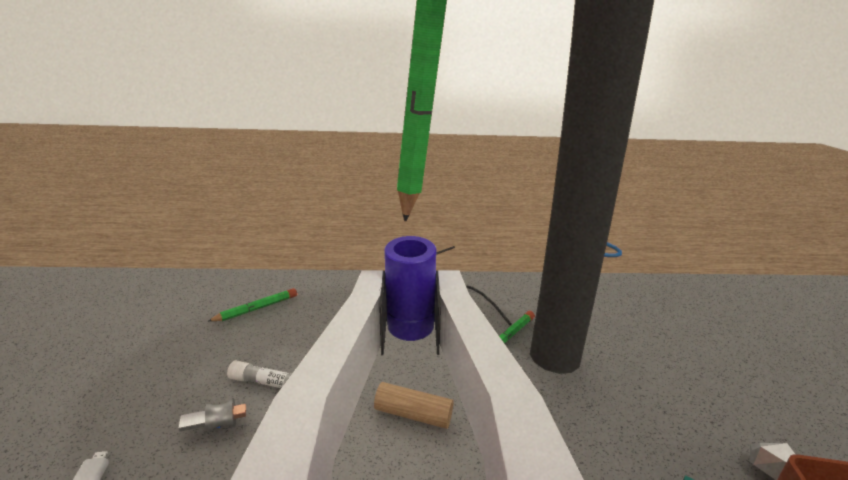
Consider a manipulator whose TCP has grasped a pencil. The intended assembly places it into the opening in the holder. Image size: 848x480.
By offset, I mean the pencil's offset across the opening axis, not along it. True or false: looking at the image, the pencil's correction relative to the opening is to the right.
True
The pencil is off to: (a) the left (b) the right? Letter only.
a
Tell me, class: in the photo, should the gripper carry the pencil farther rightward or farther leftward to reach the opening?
It should carry it farther rightward.
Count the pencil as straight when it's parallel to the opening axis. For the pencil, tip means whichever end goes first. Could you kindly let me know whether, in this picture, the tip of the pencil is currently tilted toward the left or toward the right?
The tip is tilted toward the left.
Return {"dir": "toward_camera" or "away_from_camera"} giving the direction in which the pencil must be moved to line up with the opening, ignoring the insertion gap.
{"dir": "toward_camera"}
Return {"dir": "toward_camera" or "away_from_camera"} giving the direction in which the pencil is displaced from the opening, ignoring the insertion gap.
{"dir": "away_from_camera"}
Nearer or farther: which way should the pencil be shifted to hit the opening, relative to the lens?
Nearer
